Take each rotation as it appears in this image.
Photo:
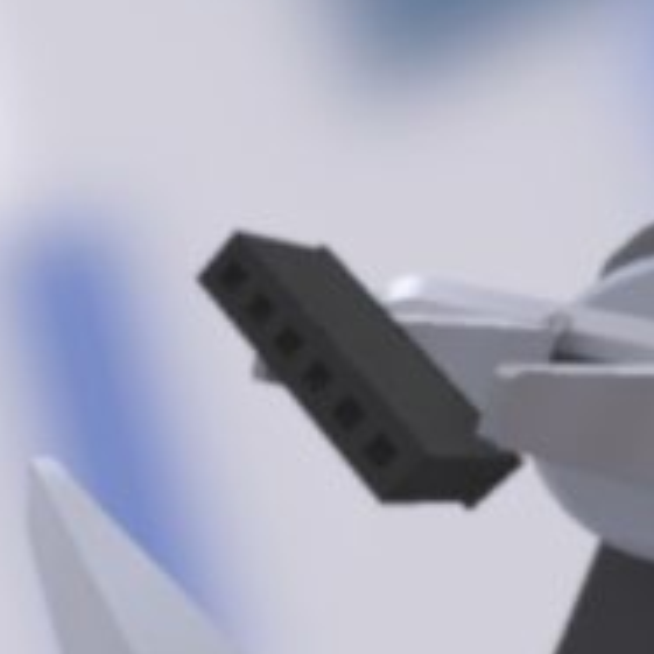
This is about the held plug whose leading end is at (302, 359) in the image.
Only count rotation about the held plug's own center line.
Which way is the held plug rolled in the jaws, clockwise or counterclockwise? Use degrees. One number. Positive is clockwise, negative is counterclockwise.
32

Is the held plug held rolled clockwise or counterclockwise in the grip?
clockwise
